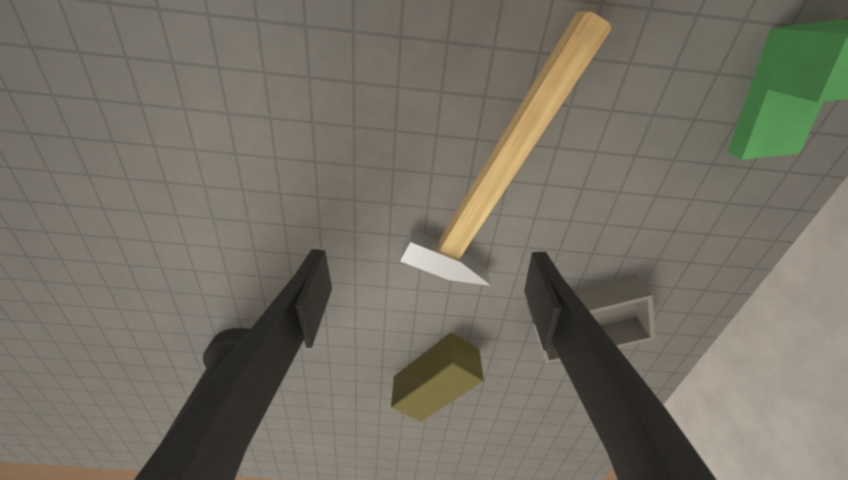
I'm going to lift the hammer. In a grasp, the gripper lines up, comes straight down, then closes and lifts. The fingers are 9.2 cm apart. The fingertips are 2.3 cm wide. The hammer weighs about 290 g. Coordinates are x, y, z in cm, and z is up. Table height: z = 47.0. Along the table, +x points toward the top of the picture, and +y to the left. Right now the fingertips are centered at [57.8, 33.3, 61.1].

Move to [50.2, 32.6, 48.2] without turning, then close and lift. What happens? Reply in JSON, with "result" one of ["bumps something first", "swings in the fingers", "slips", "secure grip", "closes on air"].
{"result": "secure grip"}

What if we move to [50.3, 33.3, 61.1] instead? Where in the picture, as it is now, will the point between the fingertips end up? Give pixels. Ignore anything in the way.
[427, 373]

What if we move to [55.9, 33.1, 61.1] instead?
[432, 301]

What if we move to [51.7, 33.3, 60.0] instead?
[427, 341]

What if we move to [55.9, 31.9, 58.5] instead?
[453, 269]
